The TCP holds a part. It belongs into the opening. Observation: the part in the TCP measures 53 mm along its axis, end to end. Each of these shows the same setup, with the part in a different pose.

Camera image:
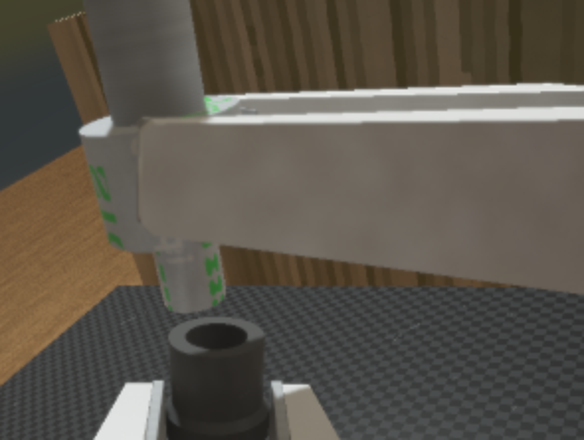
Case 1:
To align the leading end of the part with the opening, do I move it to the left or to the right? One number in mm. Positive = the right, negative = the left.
3.8
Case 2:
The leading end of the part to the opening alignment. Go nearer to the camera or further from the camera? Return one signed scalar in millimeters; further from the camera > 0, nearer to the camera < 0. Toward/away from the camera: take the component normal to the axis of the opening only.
10.9

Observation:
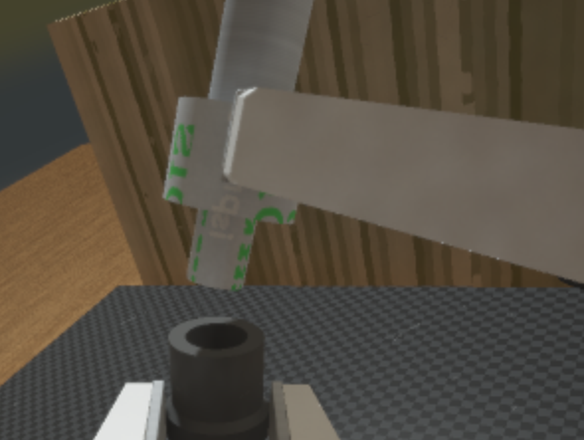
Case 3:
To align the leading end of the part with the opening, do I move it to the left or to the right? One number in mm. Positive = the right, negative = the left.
0.3
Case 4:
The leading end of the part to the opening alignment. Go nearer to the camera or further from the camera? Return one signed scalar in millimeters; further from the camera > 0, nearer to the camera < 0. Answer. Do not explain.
0.0
